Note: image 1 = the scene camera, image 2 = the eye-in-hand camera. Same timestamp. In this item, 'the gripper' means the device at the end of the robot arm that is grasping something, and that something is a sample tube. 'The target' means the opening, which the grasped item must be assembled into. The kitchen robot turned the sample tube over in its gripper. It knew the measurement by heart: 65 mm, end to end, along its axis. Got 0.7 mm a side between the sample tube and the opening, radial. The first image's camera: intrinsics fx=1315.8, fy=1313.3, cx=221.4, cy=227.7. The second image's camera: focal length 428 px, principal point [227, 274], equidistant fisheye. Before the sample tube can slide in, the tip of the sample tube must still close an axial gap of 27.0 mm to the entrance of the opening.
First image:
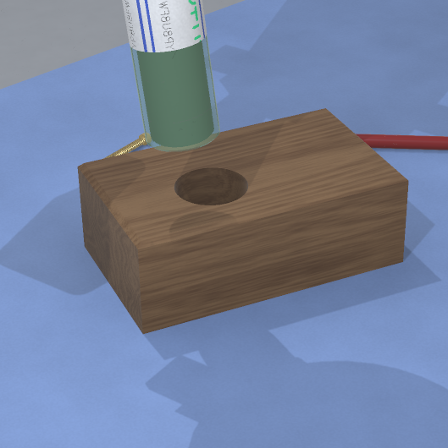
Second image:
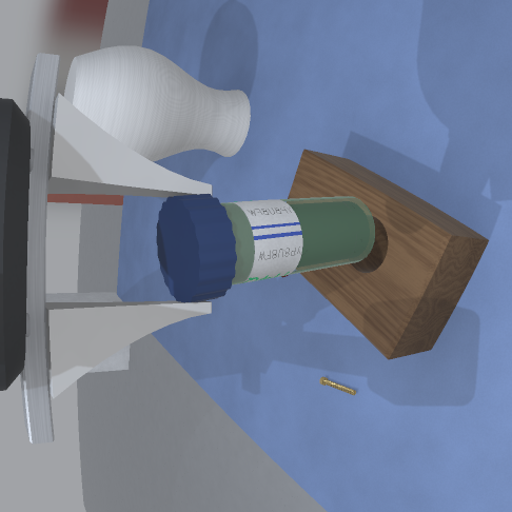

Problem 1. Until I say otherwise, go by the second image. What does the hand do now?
Tilt the sample tube's back end 8 deg toward the top of the picture, pivoting on its tip. Move the sample tube 5 mm toward the bottom of the picture and 17 mm to the far side. Then guide it straight in.

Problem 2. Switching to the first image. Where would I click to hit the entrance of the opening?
[211, 186]

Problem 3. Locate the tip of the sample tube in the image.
[183, 137]

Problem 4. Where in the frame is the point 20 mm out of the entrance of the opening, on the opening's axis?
[209, 131]

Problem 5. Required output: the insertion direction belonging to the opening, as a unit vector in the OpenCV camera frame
[0.02, 0.84, 0.54]

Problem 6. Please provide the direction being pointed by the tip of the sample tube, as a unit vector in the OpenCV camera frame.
[0.13, 0.88, 0.46]

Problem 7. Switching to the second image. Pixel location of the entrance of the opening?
[365, 243]

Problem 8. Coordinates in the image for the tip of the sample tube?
[352, 229]

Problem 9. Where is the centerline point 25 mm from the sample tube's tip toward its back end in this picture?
[296, 235]

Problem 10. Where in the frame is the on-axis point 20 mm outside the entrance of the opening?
[331, 241]

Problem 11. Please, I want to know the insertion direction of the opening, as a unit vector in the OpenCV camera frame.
[0.87, 0.00, 0.49]

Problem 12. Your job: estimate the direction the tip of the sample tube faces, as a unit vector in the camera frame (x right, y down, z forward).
[0.86, -0.14, 0.48]

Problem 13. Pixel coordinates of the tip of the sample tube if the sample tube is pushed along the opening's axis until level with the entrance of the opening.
[399, 234]

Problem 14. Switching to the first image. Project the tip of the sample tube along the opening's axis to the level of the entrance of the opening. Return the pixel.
[186, 213]
